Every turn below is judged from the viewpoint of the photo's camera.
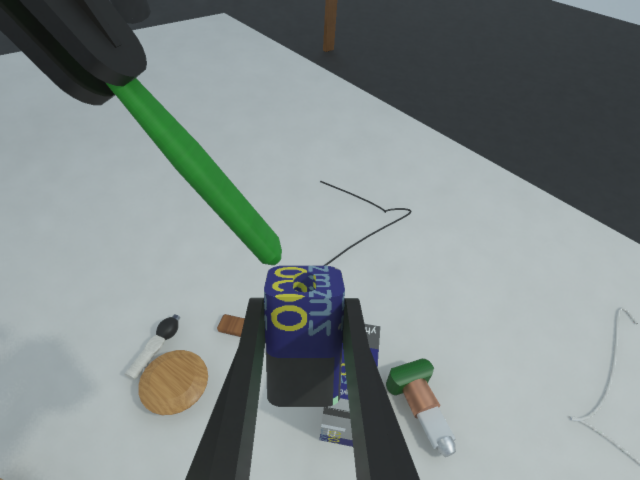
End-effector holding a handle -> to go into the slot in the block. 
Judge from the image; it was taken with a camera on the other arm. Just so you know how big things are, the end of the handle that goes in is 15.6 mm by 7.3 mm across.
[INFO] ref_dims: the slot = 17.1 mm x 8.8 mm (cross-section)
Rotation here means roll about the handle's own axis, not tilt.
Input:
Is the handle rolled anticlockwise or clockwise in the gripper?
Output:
Anticlockwise
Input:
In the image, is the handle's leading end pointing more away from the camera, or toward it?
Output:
Away
